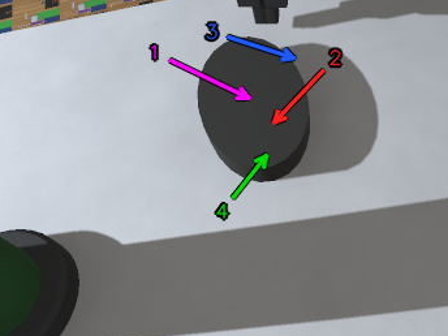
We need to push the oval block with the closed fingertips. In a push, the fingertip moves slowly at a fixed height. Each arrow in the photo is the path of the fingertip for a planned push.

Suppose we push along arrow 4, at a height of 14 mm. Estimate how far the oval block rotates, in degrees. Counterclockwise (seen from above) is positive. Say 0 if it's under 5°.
14
